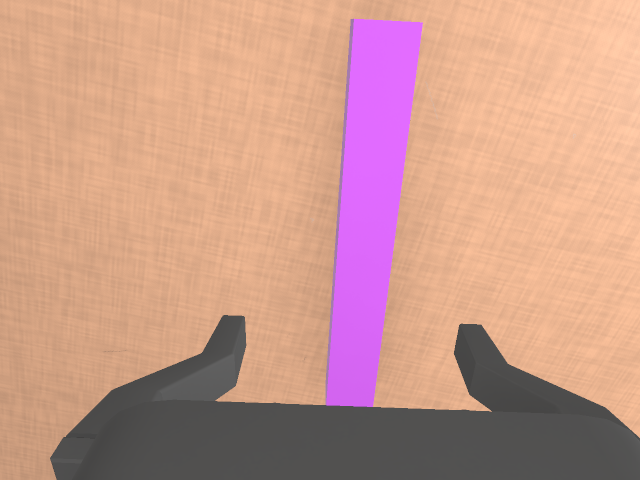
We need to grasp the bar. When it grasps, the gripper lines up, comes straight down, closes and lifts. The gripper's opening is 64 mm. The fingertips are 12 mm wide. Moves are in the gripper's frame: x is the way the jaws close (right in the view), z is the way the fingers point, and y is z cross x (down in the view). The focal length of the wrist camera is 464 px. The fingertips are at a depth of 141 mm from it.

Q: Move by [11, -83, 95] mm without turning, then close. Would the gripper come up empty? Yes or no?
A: No

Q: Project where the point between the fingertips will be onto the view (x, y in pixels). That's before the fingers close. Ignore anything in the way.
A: [378, 30]
